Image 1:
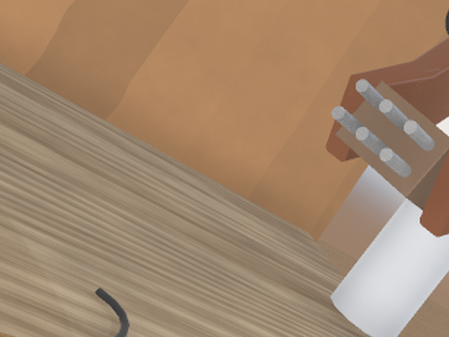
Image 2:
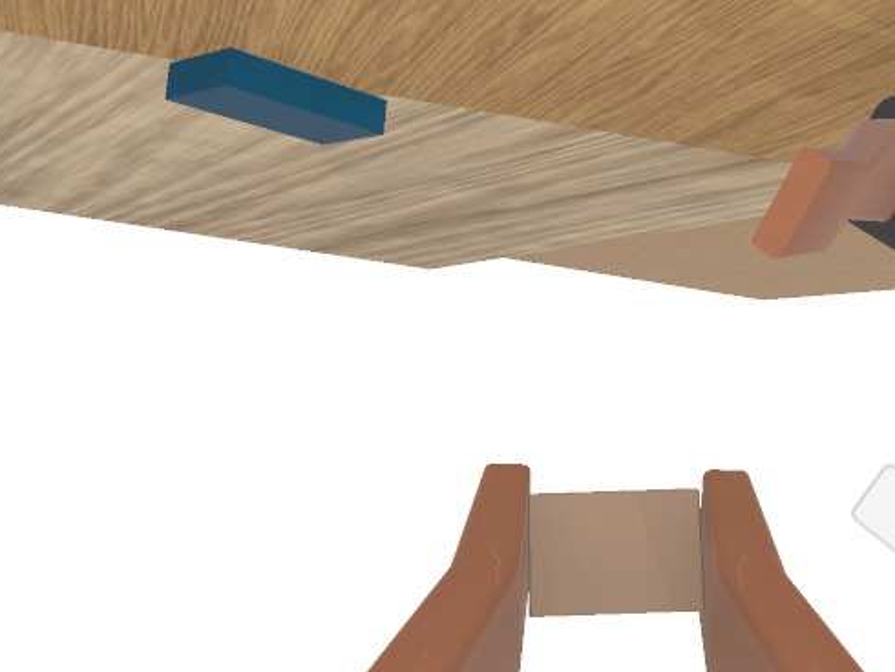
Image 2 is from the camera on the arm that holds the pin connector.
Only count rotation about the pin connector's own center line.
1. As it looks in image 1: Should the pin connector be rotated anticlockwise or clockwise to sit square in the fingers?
anticlockwise
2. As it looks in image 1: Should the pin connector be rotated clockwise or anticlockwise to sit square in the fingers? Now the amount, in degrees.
anticlockwise, 3.4°
